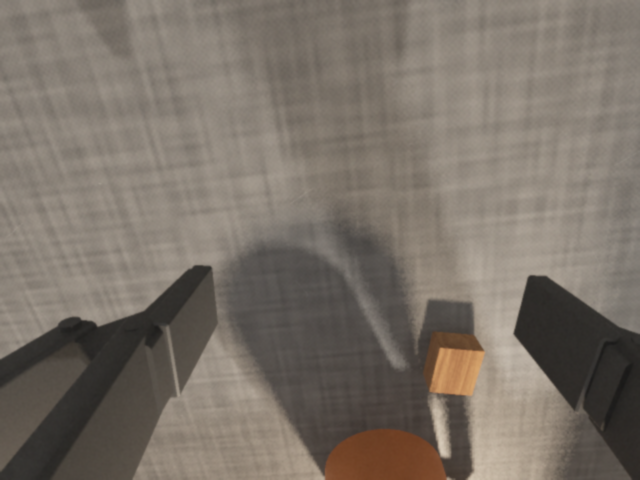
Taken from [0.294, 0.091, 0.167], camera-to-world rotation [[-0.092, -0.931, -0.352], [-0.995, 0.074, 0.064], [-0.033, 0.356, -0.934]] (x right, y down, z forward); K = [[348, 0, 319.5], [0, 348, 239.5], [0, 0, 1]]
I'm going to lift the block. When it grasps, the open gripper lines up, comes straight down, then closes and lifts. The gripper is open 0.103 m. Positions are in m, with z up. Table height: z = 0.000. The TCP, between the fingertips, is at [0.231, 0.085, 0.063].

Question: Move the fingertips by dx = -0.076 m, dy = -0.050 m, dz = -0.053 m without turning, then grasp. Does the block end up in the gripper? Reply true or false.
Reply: true

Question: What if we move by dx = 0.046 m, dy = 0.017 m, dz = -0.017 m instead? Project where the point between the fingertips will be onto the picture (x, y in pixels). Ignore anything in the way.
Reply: [304, 160]

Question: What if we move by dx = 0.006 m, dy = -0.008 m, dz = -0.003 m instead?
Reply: [386, 279]

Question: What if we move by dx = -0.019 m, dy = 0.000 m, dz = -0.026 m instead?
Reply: [362, 308]

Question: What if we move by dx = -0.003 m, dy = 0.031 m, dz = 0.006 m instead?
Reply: [272, 324]
